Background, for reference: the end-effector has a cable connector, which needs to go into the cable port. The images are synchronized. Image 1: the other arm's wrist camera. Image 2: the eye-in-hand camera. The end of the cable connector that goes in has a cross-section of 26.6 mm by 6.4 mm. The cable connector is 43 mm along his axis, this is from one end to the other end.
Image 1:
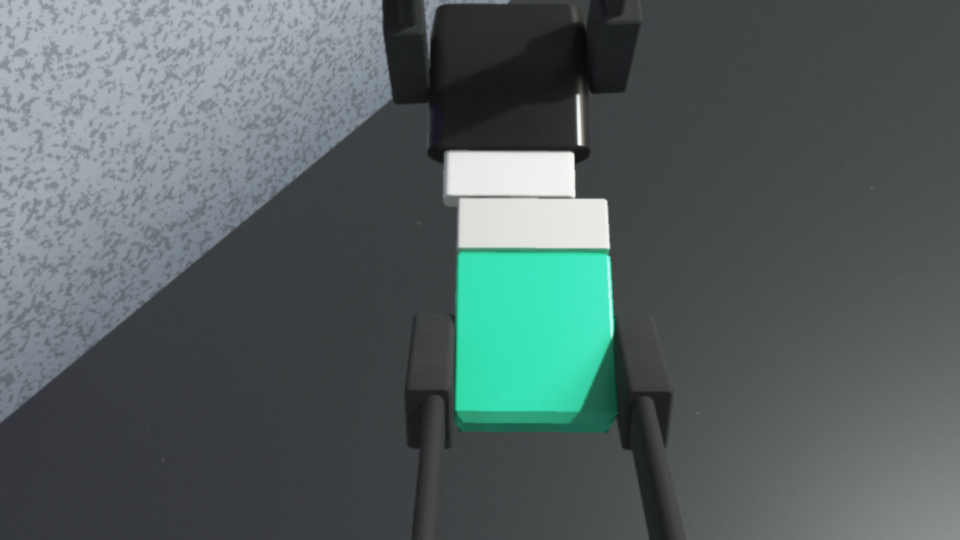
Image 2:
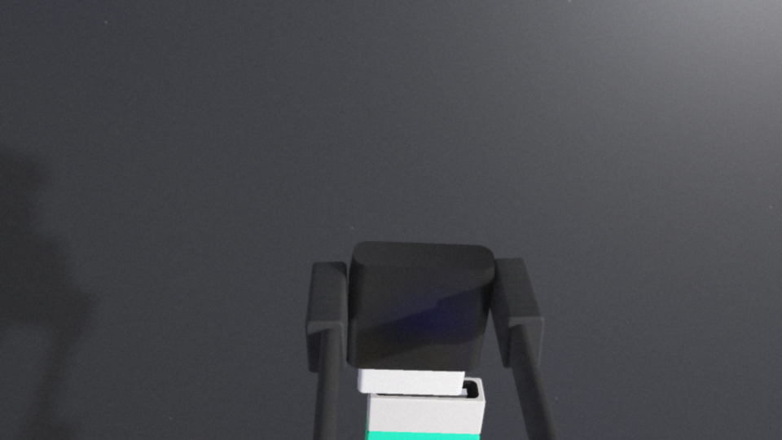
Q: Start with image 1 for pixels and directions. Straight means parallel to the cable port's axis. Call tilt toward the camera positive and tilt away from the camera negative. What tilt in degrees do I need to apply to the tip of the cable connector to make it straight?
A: +6.8°
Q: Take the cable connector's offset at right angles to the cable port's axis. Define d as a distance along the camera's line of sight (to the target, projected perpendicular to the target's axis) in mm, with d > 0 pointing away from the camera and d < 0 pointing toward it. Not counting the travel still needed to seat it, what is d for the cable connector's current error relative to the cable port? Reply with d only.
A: -0.8
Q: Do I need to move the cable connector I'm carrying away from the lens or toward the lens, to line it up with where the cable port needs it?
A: I need to move it away from the lens.
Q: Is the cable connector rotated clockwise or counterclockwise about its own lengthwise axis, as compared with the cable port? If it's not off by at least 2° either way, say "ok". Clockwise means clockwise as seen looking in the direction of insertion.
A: ok
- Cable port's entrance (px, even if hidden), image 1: (531, 209)
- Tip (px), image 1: (508, 201)
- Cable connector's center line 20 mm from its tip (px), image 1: (508, 112)
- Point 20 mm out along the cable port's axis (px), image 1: (529, 125)
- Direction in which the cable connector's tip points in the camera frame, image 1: [-0.01, 0.95, -0.30]
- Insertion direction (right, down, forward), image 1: [-0.01, 0.91, -0.41]
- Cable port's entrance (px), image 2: (426, 387)
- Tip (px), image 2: (409, 384)
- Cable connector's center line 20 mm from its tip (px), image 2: (415, 329)
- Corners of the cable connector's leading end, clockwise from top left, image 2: (358, 374), (459, 377), (461, 395), (357, 393)
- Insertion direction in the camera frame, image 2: [-0.06, 0.87, 0.50]
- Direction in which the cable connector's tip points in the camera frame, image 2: [-0.06, 0.80, 0.60]
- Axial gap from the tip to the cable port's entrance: 1.4 mm
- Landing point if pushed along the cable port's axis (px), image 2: (409, 388)
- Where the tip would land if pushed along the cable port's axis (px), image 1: (508, 207)
